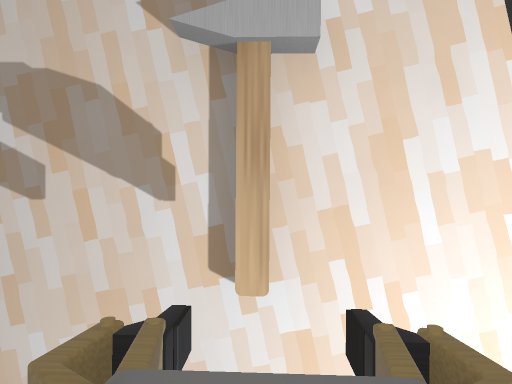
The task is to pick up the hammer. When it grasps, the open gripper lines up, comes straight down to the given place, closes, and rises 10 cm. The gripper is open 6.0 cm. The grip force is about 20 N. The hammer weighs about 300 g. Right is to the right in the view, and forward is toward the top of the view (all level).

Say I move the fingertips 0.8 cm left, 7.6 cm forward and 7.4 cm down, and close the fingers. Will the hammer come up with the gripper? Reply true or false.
true
